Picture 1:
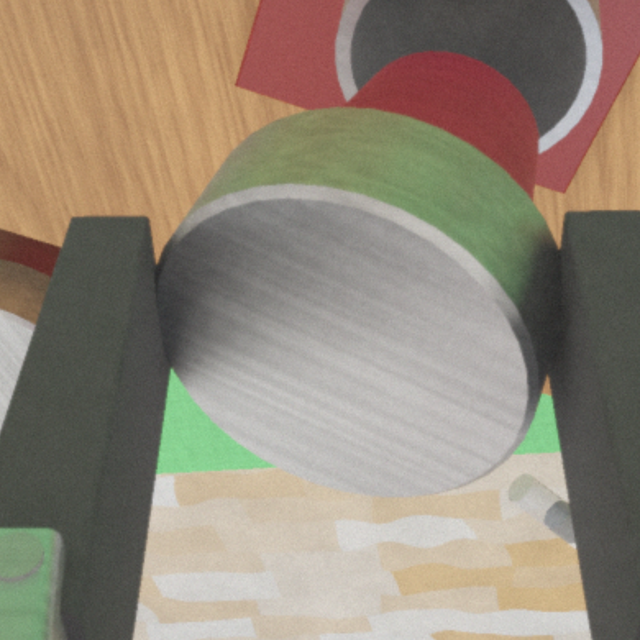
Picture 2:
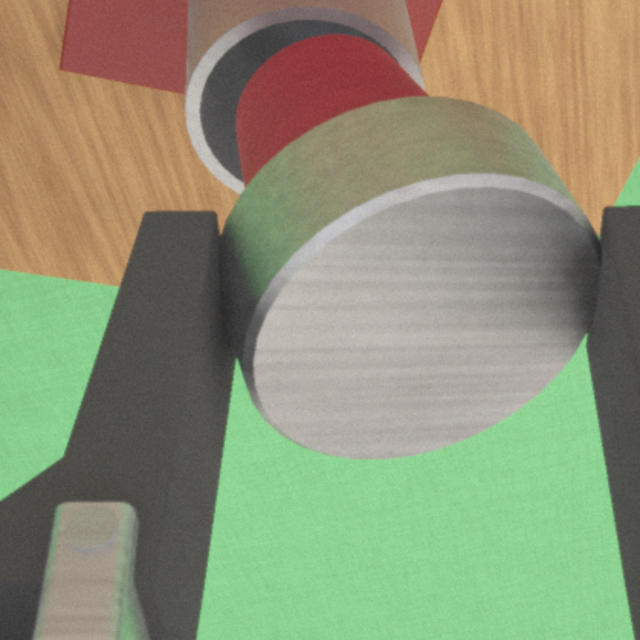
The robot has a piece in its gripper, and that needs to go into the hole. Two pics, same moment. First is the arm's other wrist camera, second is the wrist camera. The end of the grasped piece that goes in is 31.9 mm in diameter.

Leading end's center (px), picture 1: (446, 135)
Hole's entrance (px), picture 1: (467, 62)
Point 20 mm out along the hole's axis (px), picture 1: (460, 145)
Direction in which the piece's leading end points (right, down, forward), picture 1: [0.31, -0.63, 0.71]
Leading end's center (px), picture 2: (323, 113)
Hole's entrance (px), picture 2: (307, 114)
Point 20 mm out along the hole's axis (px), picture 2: (315, 196)
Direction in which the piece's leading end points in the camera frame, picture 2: [-0.33, -0.66, 0.67]
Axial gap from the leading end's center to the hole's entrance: 8.9 mm
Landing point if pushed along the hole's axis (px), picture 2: (319, 79)
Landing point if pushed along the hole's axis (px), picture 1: (450, 99)
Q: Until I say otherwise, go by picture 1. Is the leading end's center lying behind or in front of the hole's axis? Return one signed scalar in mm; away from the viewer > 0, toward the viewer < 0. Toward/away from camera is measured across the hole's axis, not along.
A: +6.1
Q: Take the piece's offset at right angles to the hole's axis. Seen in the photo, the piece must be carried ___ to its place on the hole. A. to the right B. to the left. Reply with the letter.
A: A
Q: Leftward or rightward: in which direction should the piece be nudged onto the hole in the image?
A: Rightward
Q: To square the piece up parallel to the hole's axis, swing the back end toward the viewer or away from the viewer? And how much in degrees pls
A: 1 degree away
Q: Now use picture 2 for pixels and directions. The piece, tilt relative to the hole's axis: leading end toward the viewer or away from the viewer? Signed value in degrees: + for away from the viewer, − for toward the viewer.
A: -1
